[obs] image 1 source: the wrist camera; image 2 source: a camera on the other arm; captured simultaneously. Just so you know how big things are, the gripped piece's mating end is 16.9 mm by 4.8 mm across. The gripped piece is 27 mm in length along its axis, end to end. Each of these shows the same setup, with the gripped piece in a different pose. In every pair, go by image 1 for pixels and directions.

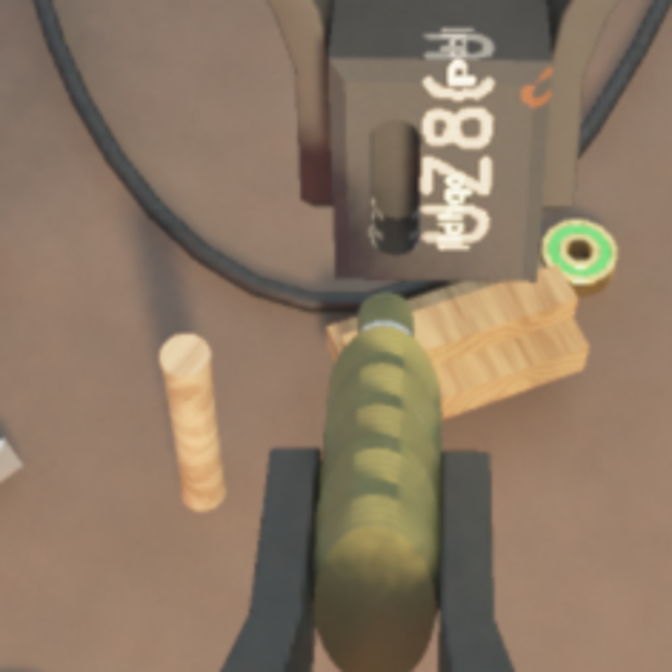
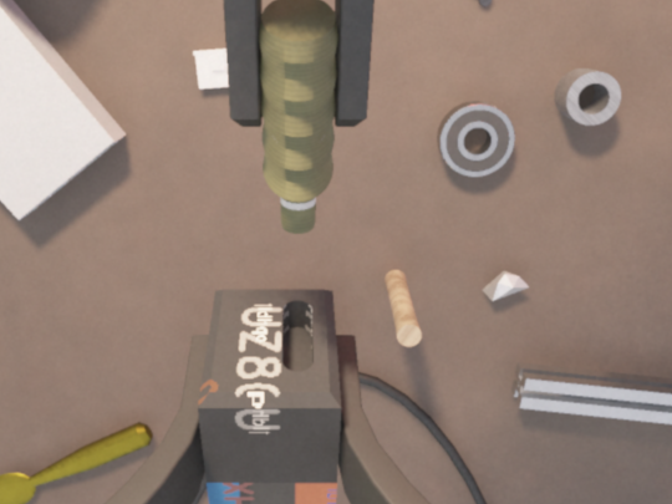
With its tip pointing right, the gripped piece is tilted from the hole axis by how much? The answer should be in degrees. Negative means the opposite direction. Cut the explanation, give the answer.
0.0
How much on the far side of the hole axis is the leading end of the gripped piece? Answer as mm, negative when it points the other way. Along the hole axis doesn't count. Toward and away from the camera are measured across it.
0.0
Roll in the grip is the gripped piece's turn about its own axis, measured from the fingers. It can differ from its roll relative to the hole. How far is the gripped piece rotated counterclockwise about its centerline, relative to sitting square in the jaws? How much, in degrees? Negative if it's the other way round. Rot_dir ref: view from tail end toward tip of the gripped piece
0.0
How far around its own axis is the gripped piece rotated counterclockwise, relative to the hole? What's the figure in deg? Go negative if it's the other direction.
0.0
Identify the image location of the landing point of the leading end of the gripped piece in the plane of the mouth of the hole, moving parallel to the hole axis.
(395, 189)
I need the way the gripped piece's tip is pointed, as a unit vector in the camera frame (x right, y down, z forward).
[0.02, -0.60, 0.80]

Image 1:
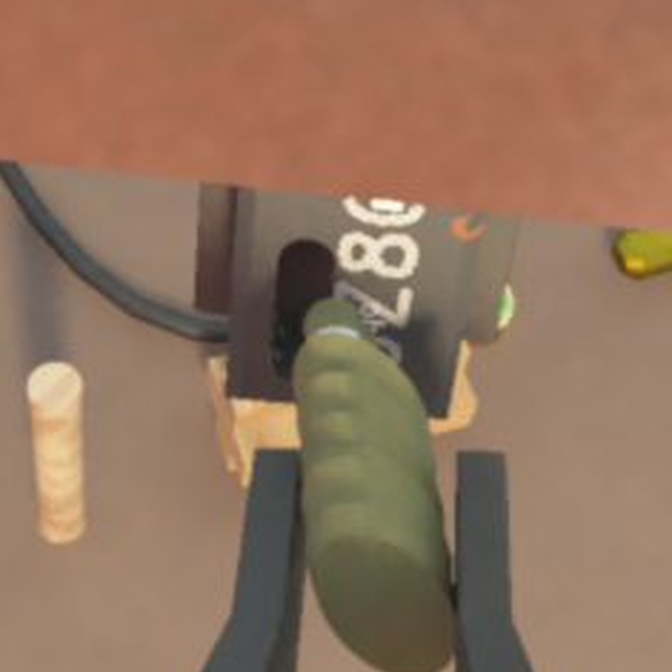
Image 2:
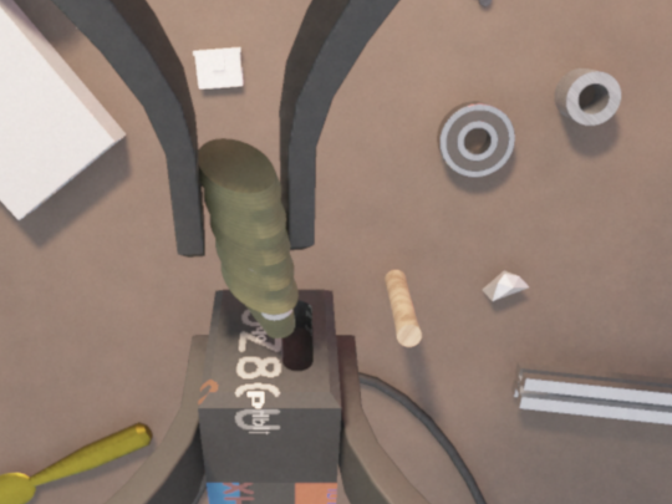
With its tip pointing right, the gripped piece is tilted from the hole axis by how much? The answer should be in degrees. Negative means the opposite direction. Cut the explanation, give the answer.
-7.4
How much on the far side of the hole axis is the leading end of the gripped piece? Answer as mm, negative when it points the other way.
0.7
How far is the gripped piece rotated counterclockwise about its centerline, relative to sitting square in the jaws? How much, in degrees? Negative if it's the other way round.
21.1
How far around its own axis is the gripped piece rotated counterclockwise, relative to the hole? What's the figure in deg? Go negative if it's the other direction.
27.8
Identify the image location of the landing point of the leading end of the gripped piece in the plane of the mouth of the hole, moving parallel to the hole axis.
(360, 324)
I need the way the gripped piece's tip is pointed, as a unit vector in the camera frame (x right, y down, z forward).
[-0.11, -0.60, 0.79]

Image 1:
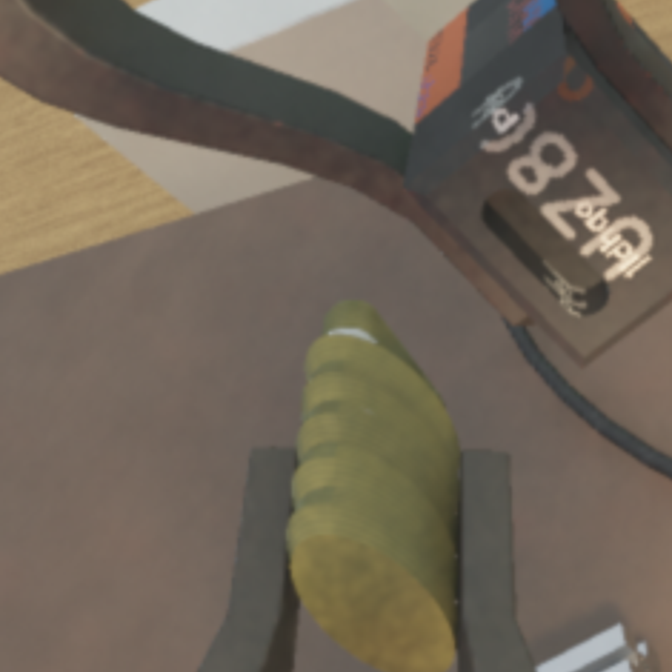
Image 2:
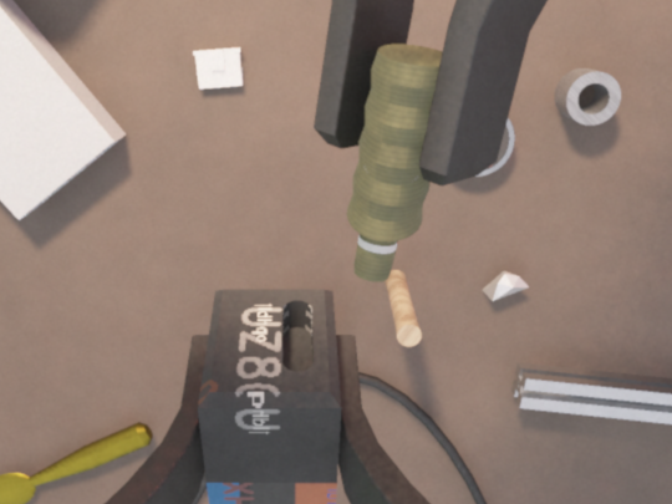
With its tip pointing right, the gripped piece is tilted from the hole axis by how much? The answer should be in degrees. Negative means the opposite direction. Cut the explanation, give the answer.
-2.7
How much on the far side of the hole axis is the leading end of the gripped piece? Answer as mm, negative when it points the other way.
0.7
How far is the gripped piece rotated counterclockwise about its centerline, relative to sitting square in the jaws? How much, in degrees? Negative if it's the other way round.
30.0
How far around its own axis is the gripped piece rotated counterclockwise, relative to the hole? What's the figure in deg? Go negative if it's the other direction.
-13.8
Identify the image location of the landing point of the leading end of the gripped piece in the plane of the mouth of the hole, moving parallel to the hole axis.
(404, 251)
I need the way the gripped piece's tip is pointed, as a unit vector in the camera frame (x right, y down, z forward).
[0.02, -0.60, 0.80]

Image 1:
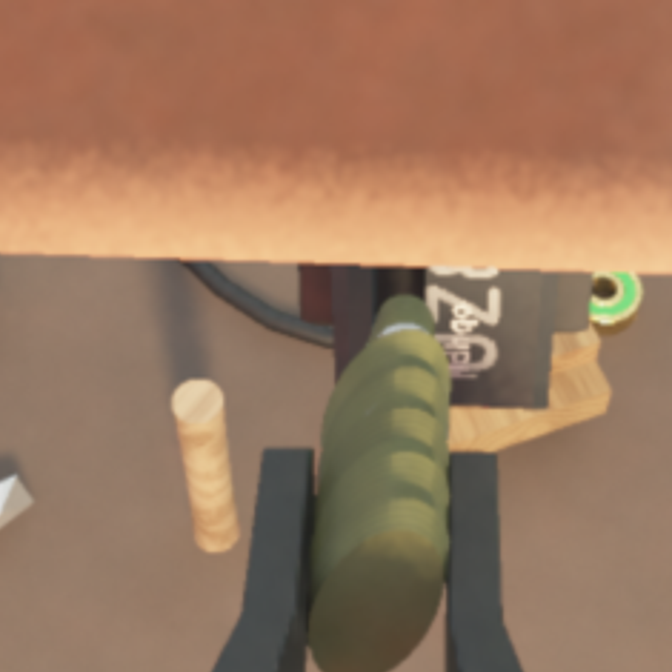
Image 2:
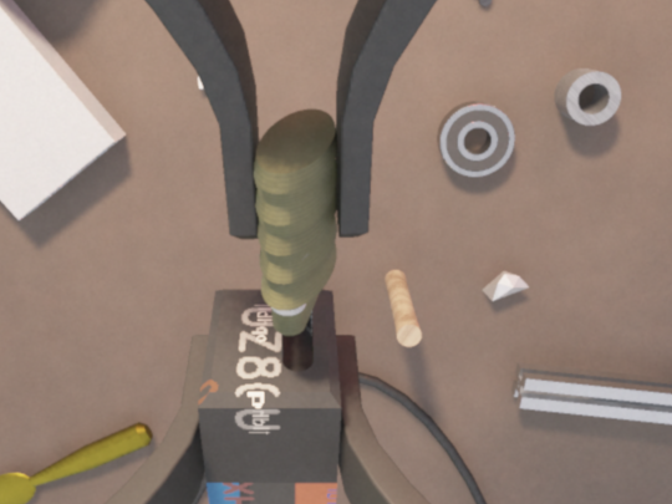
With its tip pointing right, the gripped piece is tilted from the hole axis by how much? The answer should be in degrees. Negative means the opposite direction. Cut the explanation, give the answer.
-1.3
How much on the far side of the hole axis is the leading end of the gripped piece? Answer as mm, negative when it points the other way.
-4.9
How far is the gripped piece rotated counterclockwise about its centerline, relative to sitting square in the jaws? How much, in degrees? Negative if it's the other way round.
-16.7
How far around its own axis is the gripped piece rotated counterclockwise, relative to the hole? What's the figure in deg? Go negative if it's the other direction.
-16.7
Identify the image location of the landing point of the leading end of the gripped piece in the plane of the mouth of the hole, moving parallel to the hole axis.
(393, 278)
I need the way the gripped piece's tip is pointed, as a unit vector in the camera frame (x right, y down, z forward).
[0.02, -0.60, 0.80]
